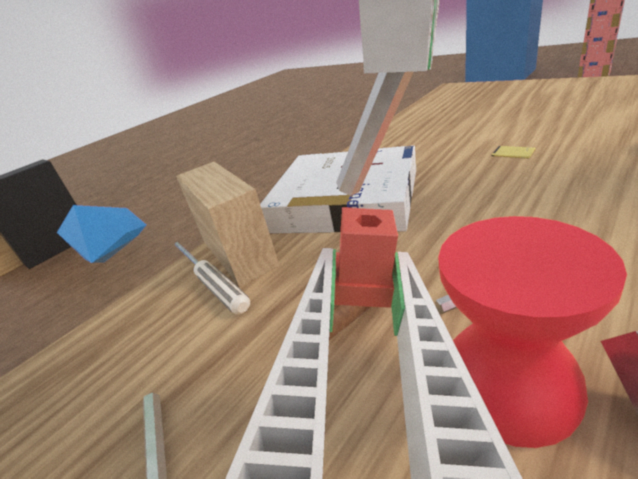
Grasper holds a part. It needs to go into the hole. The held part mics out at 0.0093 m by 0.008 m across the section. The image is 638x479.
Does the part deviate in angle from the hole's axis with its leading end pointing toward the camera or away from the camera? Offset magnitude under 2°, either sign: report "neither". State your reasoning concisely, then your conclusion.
If it were straight, the part would be seen about 64° from end-on
It's seen about 56° from end-on
Its tail end leans 64 - 56 = 8° toward the camera, so its leading end points away from the camera
Answer: away
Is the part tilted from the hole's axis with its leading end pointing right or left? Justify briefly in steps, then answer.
Leading end at [347, 188]
30 mm back along its center line: [378, 114]
If it were straight, that would be at [353, 104]
The difference has a component of 25.9 px right
At about 3.15 px/mm, that's 25.9 / 3.15 = 8.2 mm
Its tail end leans asin(8.2 / 30) = 16° that way, so its leading end points left
Answer: left
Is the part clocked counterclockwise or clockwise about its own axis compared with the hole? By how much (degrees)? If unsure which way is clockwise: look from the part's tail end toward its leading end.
clockwise, 13°
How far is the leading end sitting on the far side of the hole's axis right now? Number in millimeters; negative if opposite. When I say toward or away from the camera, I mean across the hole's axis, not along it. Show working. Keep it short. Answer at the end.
Leading end at [347, 188], hole at [368, 220]
Gap along the axis ≈ 7.1 mm
Pushed straight in, it lands at [345, 205]
Its miss has a component of 12.9 px away from the camera
Scale that way ≈ 1.37 px/mm
Offset = 12.9 / 1.37 = 9.4 mm
Answer: +9.4
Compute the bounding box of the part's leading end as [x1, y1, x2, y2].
[337, 181, 356, 195]
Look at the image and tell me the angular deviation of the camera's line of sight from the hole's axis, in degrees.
59°
